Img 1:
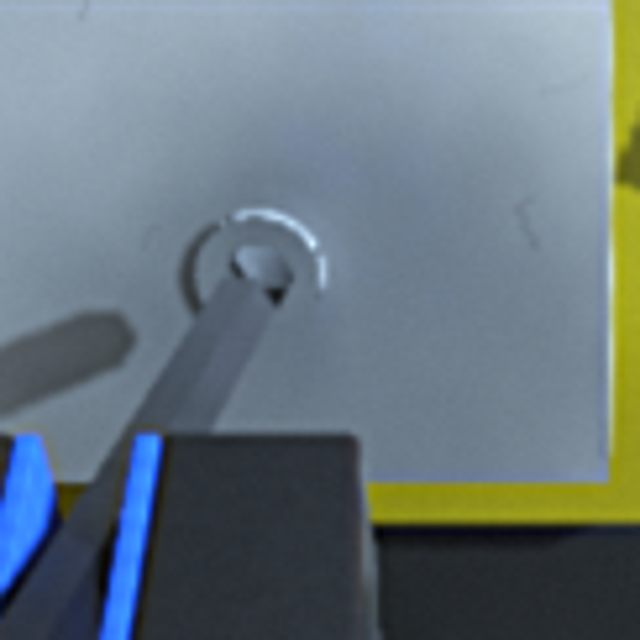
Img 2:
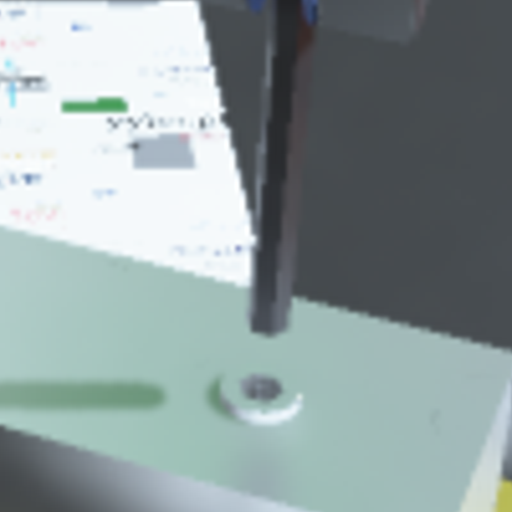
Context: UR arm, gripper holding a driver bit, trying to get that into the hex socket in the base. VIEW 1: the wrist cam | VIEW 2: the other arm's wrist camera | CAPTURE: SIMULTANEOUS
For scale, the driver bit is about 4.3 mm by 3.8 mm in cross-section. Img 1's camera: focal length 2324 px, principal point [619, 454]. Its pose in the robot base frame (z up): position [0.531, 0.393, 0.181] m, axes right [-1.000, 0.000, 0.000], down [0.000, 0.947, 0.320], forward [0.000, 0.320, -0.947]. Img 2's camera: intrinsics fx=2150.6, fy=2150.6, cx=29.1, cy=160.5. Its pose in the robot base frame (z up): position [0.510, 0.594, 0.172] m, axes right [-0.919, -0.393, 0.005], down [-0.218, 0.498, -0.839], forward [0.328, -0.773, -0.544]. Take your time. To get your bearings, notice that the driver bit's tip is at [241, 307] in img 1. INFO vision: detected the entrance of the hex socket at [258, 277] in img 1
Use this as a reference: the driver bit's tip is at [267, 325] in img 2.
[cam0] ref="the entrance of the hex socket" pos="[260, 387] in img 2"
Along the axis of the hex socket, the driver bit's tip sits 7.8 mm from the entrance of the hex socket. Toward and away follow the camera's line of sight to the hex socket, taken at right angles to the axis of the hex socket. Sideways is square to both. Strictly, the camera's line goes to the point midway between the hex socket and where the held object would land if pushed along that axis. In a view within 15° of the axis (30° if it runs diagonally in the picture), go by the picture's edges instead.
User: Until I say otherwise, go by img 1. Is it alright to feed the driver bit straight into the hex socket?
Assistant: Yes. It's lined up and straight, so slide it straight in.
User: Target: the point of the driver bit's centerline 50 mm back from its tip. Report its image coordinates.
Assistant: [52, 630]
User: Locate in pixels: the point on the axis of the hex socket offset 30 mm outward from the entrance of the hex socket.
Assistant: [172, 421]
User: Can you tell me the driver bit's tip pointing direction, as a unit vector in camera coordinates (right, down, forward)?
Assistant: [0.00, -0.32, 0.95]
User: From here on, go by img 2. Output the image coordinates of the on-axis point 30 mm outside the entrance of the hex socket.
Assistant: [281, 134]
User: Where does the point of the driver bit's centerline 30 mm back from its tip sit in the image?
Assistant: [289, 61]
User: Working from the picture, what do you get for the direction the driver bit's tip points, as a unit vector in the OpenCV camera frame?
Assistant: [-0.01, 0.84, 0.54]
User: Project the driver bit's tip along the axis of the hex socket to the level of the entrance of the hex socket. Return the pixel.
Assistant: [262, 387]
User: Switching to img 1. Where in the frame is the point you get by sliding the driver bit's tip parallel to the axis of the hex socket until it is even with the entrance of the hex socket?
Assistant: [260, 276]
